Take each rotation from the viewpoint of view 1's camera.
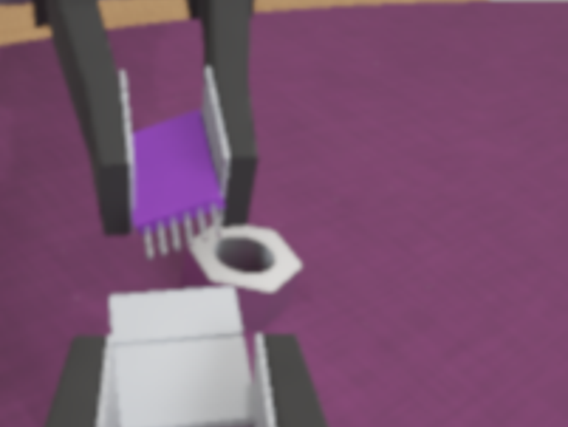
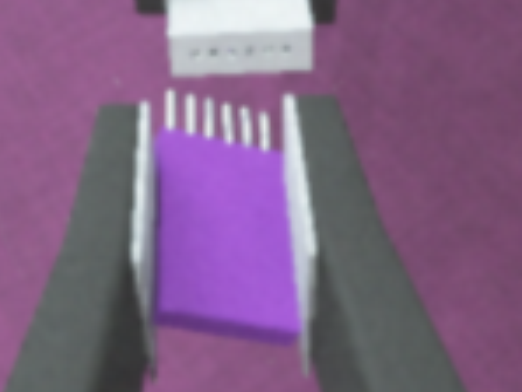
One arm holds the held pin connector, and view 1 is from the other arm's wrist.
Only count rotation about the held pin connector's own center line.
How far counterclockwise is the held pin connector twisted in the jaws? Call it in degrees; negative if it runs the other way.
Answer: 21.5
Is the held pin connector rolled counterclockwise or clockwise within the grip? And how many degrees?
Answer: 21.5 deg counterclockwise
